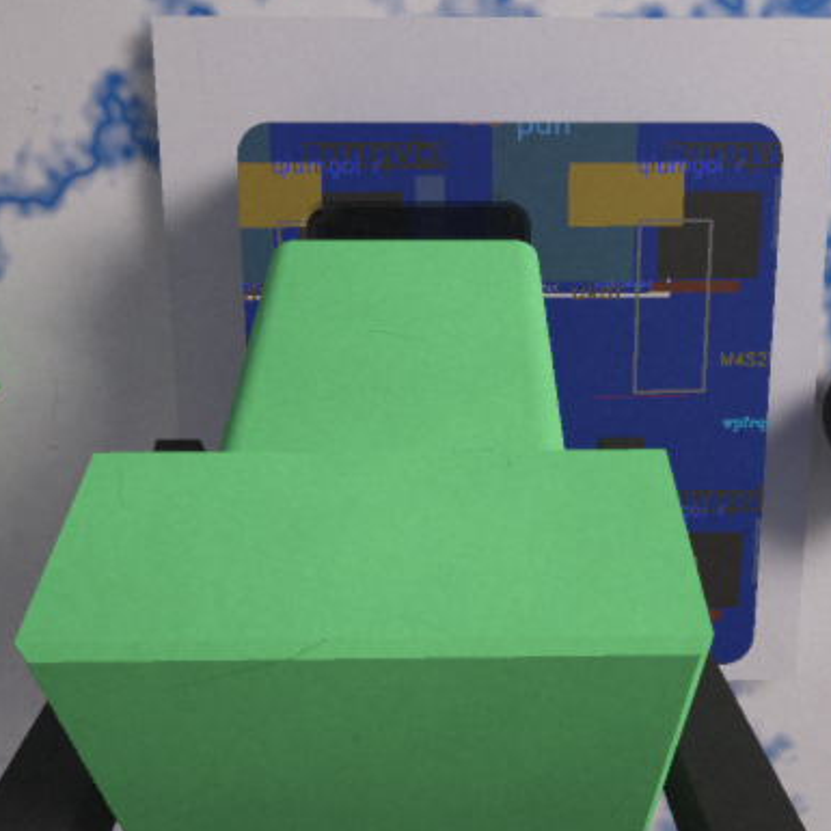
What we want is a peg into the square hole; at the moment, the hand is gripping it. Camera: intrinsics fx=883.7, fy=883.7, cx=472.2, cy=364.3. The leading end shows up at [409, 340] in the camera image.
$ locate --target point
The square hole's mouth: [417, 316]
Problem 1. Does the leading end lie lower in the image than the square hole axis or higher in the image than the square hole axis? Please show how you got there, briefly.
Leading end at [409, 340], square hole at [417, 316]
Gap along the axis ≈ 19.2 mm
Pushed straight in, it lands at [413, 322]
Its miss has a component of 6.3 px down in the image
Scale that way ≈ 5.79 px/mm
Offset = 6.3 / 5.79 = 1.1 mm
=> lower

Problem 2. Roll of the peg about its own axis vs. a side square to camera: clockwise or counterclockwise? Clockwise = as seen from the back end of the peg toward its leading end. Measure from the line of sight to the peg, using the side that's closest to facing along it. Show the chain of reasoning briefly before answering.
Across its leading end, its midline runs from [294, 340] to [523, 340]
Square to the camera, that would run from [294, 334] to [522, 346]
So it's rolled about 4° counterclockwise
=> counterclockwise

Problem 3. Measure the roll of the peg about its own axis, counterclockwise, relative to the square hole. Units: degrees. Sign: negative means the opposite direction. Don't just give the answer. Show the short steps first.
Across its leading end, its midline runs from [294, 340] to [523, 340]
Matched to the square hole, that would run from [294, 340] to [523, 339]
So it's rolled about 0°
=> 0

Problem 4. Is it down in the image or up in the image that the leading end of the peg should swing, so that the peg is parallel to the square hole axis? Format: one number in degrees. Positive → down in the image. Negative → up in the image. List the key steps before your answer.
Leading end at [409, 340]
50 mm back along its center line: [393, 632]
If it were straight, that would be at [389, 423]
The difference has a component of 233.2 px down in the image
At about 9.4 px/mm, that's 233.2 / 9.4 = 24.8 mm
Its back end leans asin(24.8 / 50) = 30° that way, so its leading end points up in the image
=> 30

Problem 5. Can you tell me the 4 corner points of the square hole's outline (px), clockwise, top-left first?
[304, 207], [525, 206], [523, 420], [312, 422]

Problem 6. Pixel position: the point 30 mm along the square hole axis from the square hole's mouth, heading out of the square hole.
[410, 344]

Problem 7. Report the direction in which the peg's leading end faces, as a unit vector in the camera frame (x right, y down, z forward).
[-0.02, -0.65, 0.76]
